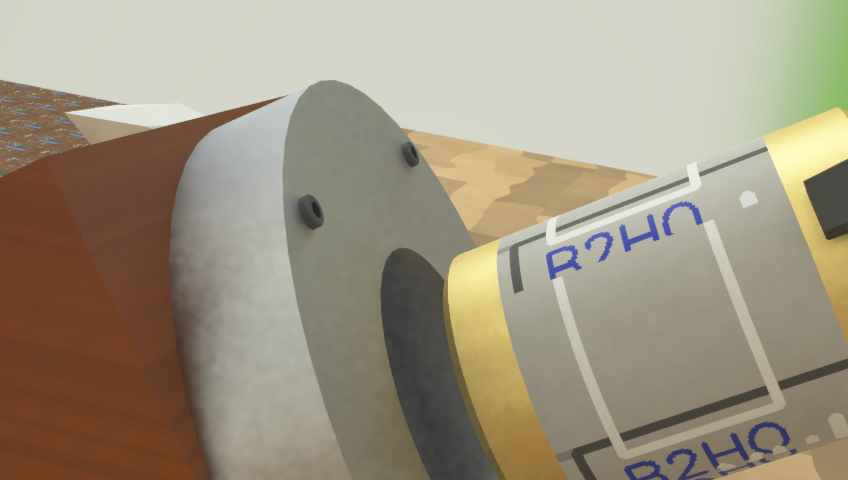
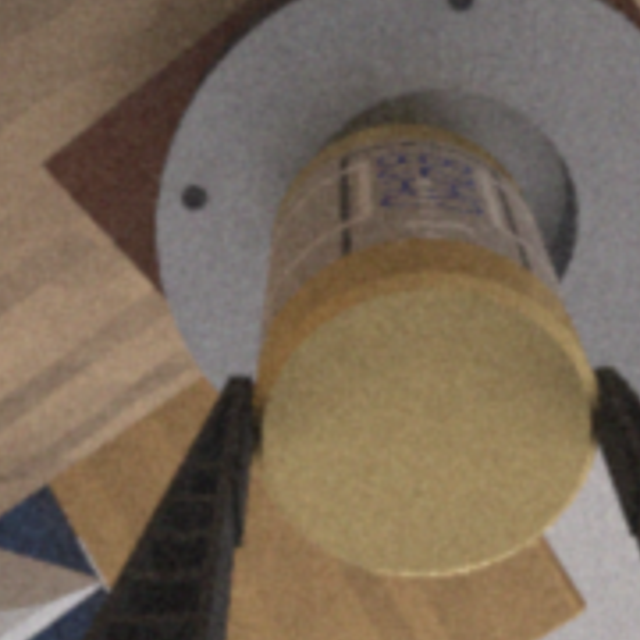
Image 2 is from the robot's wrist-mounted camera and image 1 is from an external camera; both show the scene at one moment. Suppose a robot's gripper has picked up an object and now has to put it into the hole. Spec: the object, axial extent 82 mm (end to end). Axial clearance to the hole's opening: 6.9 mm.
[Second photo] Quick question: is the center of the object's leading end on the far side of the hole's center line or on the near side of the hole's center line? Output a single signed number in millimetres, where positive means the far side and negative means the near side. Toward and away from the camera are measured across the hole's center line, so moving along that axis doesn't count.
0.4
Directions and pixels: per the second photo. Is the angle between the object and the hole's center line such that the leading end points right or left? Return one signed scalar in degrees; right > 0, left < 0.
0
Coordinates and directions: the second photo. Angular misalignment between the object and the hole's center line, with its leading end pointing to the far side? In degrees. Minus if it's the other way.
0
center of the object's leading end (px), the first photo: [501, 391]
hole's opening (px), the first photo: [456, 398]
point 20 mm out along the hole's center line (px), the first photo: [549, 365]
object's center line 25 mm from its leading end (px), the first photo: [617, 350]
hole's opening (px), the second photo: [437, 227]
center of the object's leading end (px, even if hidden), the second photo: [402, 247]
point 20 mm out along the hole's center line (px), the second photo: [444, 262]
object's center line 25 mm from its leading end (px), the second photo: [408, 294]
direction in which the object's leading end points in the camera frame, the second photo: [-0.04, -0.42, 0.91]
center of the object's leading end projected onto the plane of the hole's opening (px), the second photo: [401, 235]
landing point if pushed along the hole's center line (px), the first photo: [470, 401]
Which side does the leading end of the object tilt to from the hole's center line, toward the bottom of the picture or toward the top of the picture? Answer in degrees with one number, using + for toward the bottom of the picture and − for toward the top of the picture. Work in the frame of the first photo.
0
